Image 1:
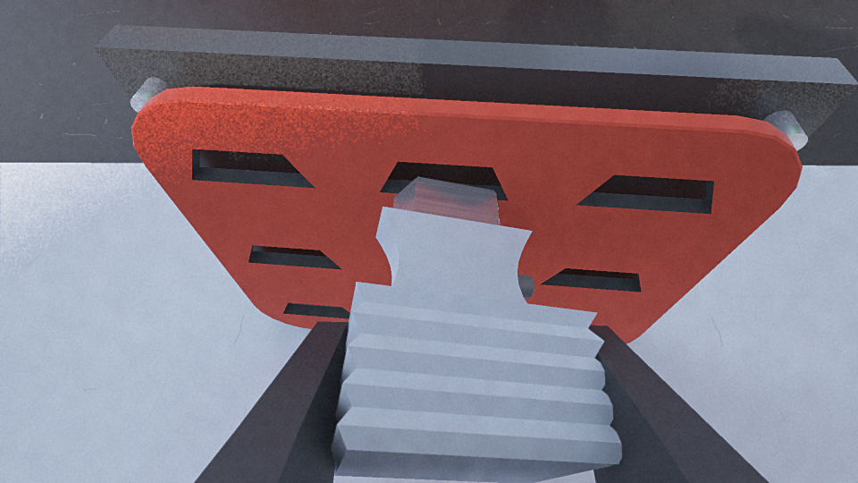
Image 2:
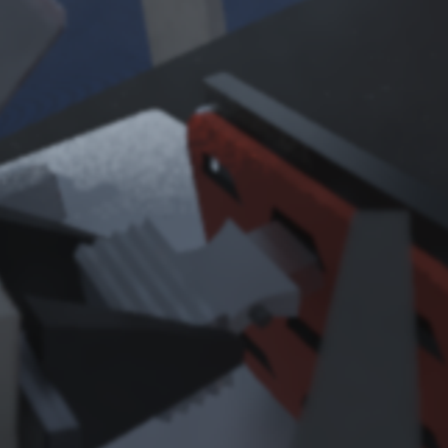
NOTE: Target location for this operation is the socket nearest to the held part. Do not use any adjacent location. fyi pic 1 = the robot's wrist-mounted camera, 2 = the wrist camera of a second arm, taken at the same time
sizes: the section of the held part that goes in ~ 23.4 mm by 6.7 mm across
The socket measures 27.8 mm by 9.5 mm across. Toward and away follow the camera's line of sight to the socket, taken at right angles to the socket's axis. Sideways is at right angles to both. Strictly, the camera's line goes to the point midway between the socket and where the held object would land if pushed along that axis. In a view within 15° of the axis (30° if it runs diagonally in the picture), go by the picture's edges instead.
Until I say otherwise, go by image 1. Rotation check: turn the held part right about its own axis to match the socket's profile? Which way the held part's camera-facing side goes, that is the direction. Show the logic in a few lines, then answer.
Across its tip, its midline runs from [401, 184] to [500, 202]
Matched to the socket, that would run from [400, 193] to [503, 194]
So it's rolled about 13° right
=> No
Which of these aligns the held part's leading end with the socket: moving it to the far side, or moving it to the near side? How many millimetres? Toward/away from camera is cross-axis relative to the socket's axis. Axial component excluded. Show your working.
Image 1: tip at [452, 193], socket at [444, 181]
Image 2: tip at [296, 248], socket at [294, 235]
Let g be the gap along the axis, d the offset away from image 1's camera, and s the offset to the right in image 1
s ≈ 1.8 mm
In image 1 it looks 2.4 mm out along the axis: 0.73 g + 0.69 d - 0.01 s = 2.4
In image 2 it looks 3.3 mm across the axis (down is positive): 0.79 d + 0.61 s = 3.3
Solving: g = 0.7 mm, d = 2.8 mm
=> 2.8 mm to the near side
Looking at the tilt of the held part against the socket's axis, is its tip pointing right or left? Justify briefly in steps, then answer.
Tip at [452, 193]
50 mm back along its center line: [458, 462]
If it were straight, that would be at [432, 461]
The difference has a component of 25.9 px right
At about 7.19 px/mm, that's 25.9 / 7.19 = 3.6 mm
Its tail end leans asin(3.6 / 50) = 4° that way, so its tip points left
=> Left
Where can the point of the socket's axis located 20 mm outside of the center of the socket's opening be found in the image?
[436, 263]
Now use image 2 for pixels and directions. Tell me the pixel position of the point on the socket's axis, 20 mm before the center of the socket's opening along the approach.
[224, 266]
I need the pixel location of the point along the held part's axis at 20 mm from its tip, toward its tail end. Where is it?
[229, 282]
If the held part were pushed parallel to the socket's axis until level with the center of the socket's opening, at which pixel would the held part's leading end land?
[299, 247]
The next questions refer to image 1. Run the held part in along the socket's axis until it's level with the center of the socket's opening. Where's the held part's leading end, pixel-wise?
[452, 190]
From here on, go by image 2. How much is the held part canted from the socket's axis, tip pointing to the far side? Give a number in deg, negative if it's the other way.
4
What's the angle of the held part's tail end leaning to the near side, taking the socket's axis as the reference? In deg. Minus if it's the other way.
4
